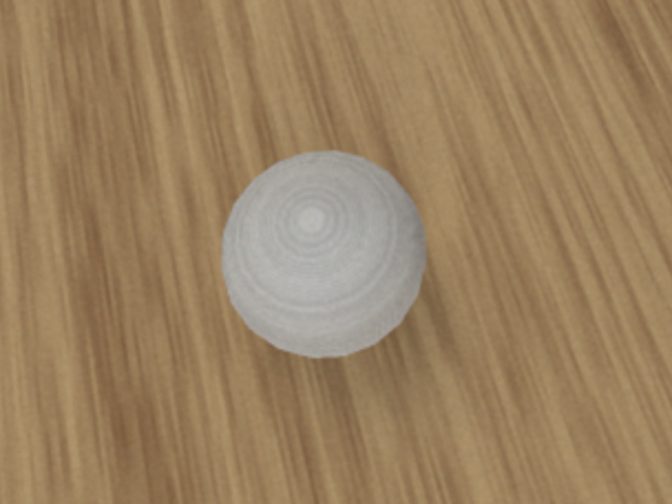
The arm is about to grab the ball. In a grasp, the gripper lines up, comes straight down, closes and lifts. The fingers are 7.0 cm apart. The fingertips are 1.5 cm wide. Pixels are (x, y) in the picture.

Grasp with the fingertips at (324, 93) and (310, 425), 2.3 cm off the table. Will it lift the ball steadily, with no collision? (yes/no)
yes
